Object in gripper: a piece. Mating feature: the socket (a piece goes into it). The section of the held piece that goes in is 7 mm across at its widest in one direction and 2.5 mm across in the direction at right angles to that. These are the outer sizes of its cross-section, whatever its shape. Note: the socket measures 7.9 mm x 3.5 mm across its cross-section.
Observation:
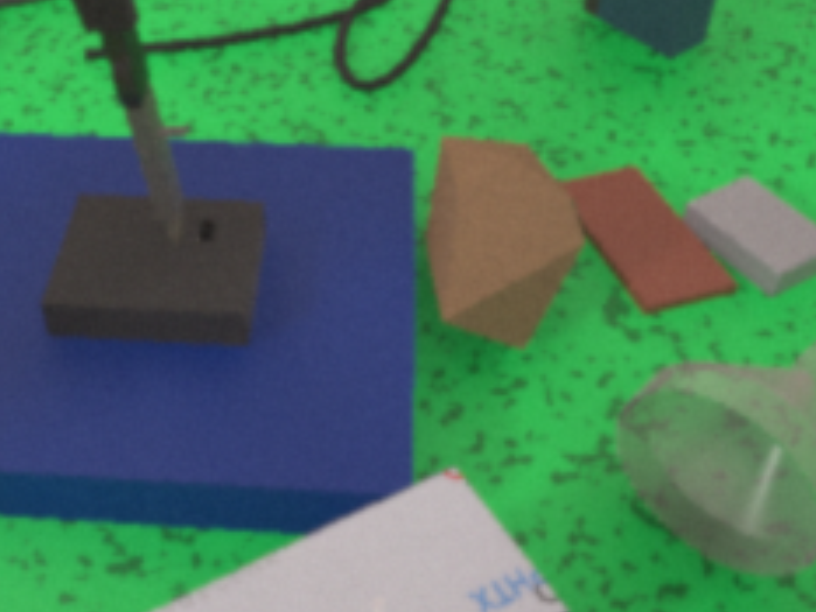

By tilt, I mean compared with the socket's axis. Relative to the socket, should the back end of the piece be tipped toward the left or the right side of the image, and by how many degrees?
Toward the right side, 8 degrees
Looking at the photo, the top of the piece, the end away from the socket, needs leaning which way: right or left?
right
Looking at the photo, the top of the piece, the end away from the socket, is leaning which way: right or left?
left
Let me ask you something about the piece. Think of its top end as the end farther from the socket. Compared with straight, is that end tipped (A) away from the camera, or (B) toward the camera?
A
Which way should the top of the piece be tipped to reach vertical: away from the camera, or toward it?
toward
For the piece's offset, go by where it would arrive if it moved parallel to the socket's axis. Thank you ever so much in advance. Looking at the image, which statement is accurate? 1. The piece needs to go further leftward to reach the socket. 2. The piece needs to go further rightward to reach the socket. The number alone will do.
2
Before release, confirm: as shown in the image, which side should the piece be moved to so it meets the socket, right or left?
Right
